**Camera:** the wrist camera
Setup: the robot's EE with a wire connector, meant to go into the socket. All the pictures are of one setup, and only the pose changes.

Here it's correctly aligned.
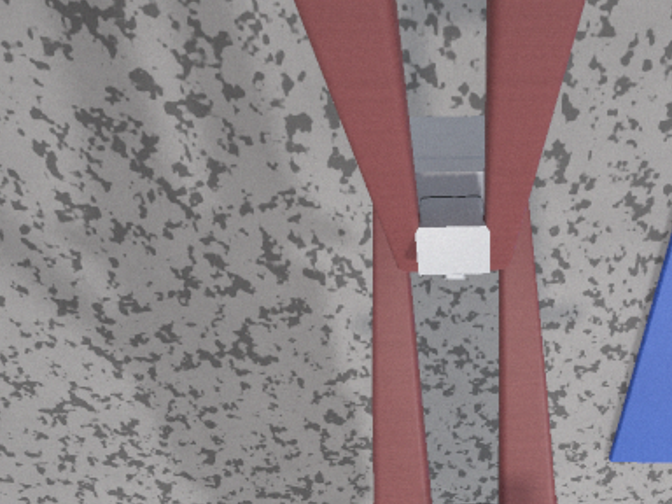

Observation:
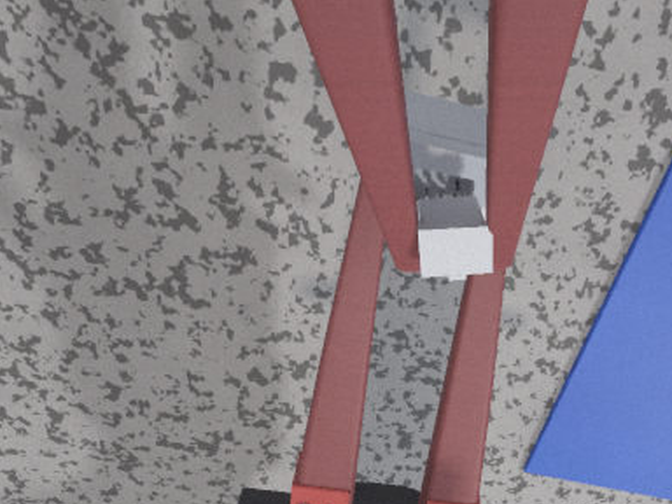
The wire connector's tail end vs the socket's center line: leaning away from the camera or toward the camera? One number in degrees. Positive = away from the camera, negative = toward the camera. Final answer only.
1.2
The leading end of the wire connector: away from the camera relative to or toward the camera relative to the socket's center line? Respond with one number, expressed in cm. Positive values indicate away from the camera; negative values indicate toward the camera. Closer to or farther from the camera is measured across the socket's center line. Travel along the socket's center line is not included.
0.16
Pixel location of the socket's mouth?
[442, 195]

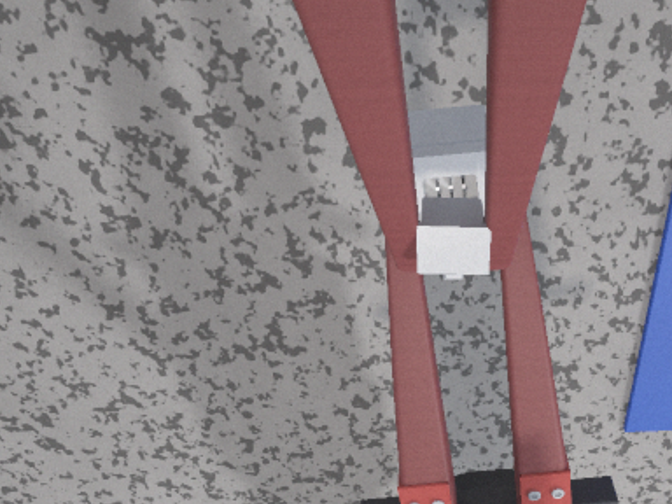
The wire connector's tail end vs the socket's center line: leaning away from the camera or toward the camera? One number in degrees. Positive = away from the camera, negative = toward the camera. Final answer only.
0.0
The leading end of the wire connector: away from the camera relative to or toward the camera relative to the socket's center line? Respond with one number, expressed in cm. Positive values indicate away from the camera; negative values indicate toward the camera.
-0.34
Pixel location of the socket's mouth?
[451, 196]

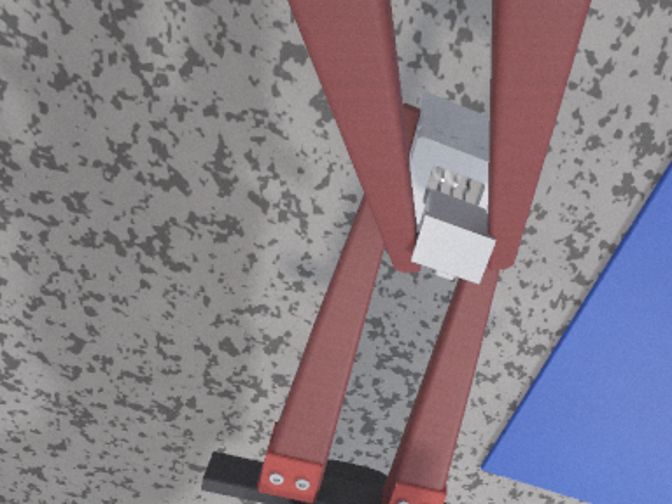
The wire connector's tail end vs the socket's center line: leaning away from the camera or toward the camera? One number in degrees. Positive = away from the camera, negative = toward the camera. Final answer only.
-0.1
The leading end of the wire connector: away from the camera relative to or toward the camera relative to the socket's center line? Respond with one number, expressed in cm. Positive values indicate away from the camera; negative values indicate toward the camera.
-0.17
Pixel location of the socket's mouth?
[453, 193]
